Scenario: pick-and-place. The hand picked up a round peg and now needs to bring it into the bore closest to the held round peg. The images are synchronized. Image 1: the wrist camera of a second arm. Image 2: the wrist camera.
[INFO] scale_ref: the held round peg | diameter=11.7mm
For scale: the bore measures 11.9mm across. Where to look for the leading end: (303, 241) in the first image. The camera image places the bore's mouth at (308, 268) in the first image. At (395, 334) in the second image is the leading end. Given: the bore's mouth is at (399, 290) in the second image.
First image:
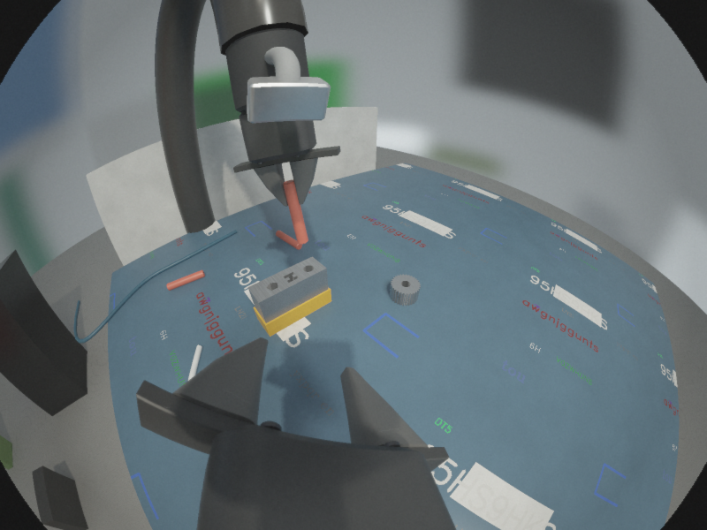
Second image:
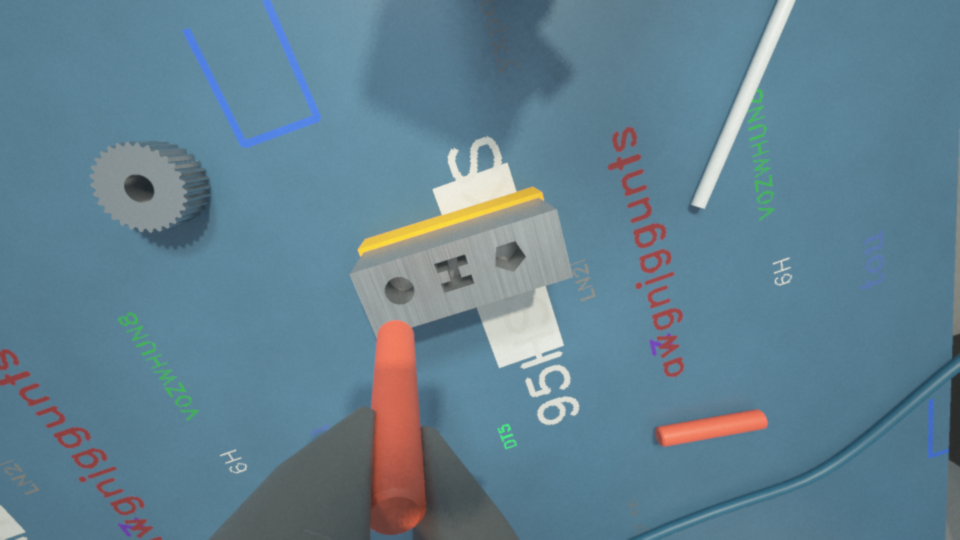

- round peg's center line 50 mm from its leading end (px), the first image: (292, 197)
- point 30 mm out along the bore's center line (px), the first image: (305, 246)
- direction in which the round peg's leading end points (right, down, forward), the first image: [0.10, 0.79, 0.61]
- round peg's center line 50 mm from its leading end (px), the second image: (394, 449)
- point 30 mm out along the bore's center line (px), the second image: (391, 322)
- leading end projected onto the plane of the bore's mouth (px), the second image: (404, 296)
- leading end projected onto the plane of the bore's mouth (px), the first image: (306, 267)
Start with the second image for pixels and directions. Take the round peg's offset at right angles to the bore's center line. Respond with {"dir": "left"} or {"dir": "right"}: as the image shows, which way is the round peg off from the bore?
{"dir": "right"}
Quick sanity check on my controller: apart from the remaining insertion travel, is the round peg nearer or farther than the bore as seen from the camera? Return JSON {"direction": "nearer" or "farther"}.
{"direction": "farther"}
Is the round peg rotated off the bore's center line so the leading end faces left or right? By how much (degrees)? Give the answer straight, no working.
left, 6.1°
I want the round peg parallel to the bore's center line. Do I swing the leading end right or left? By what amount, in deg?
right, 6.1°
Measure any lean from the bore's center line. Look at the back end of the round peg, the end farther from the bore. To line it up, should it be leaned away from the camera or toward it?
Toward it
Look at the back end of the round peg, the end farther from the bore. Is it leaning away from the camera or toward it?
Away
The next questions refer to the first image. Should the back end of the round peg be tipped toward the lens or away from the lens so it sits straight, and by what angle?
Toward the lens, 2.8°
